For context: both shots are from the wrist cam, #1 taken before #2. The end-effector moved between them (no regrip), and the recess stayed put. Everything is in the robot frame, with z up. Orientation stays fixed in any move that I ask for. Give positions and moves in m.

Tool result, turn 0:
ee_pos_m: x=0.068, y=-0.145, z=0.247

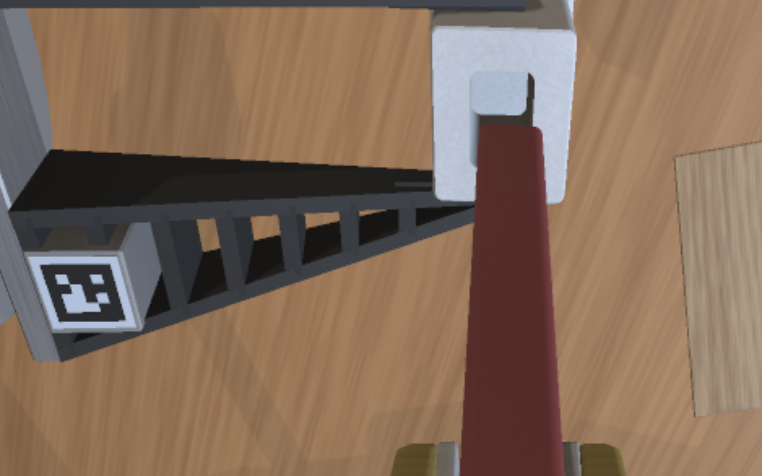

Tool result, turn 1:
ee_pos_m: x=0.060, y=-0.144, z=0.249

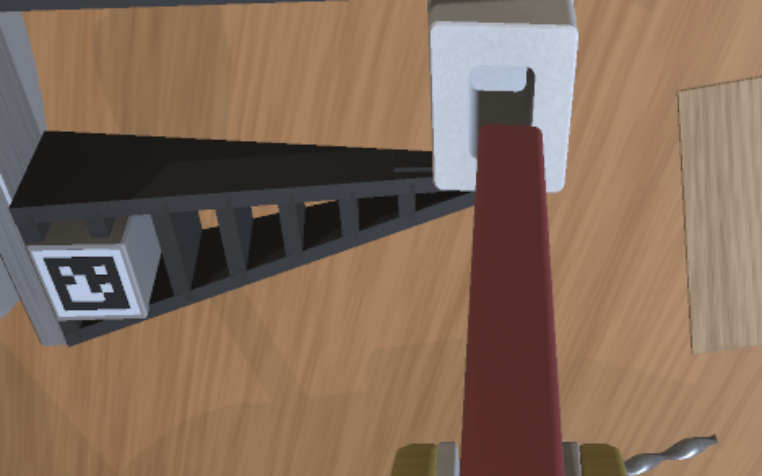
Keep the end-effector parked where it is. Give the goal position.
x=0.060, y=-0.144, z=0.249
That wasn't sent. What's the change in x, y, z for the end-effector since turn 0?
x=-0.008, y=0.001, z=0.002
